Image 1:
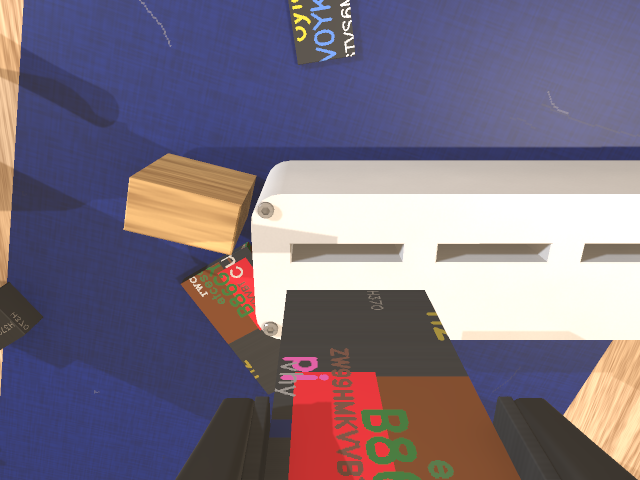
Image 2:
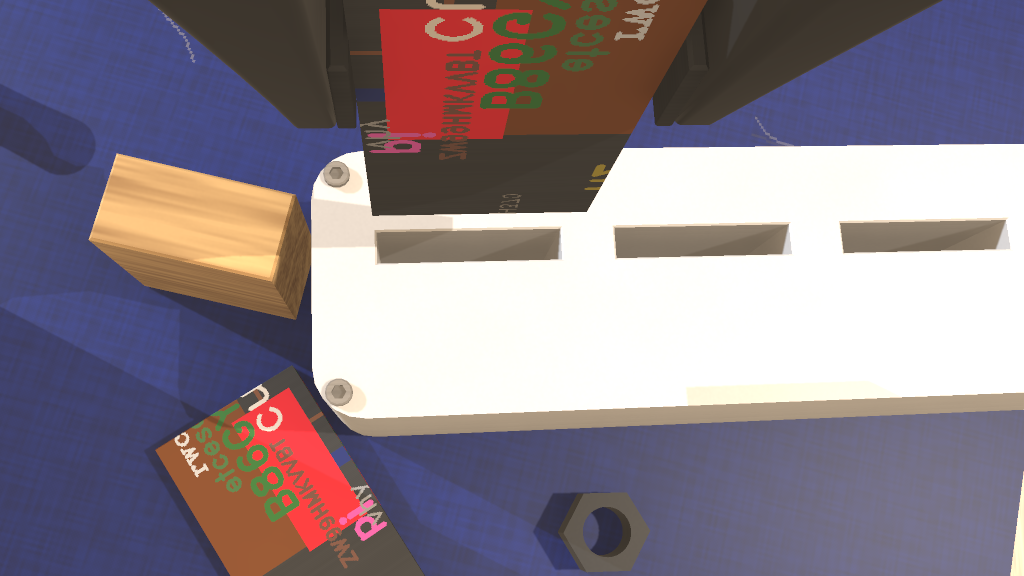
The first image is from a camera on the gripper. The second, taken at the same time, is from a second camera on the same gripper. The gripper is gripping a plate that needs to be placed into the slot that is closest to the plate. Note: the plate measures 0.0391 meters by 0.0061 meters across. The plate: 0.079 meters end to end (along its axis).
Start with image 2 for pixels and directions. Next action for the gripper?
It's lined up and straight, so slide it straight in.
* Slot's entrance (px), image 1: (347, 253)
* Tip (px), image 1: (355, 299)
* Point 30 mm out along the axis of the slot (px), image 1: (354, 293)
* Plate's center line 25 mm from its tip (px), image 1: (364, 350)
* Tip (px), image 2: (480, 198)
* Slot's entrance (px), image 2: (470, 245)
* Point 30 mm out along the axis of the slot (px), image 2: (479, 204)
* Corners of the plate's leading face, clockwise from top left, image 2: (371, 183), (584, 180), (586, 212), (372, 216)
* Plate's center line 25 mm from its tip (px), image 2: (490, 148)
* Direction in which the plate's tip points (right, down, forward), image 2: [-0.10, 0.22, 0.97]
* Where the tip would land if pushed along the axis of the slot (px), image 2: (469, 245)
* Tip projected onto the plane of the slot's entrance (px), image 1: (346, 253)
